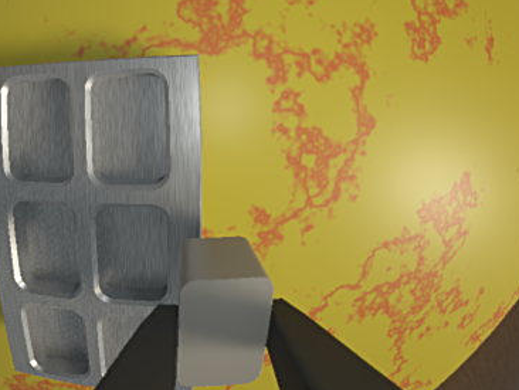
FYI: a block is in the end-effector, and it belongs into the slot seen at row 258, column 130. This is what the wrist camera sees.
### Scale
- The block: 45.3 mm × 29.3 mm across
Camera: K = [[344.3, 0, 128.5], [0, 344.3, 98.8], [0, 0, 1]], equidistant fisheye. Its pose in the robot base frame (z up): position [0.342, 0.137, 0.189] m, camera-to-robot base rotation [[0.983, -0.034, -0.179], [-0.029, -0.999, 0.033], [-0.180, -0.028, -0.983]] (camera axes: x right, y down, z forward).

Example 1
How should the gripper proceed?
Swing the block's rear end 2.0° left, pivoting on its leading end. Move the block 38.0 mm left and 1.9 mm towards the camera. Then guide it straight in.

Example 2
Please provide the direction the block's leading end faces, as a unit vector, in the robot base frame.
[-0.04, -0.03, -1.00]

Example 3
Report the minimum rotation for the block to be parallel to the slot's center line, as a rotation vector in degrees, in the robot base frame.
[1, -2, 0]

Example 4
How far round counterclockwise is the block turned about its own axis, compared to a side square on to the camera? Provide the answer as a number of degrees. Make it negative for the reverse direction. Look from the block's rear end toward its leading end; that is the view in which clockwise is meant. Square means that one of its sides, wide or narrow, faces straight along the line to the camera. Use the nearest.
-11.7
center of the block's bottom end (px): (213, 286)
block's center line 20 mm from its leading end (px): (218, 309)
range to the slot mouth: 16.4 cm
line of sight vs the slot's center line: 26.7°
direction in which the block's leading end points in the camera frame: [0.14, 0.05, 0.99]
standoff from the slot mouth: 13.5 mm
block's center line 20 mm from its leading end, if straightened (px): (216, 311)
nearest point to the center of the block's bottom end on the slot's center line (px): (125, 270)
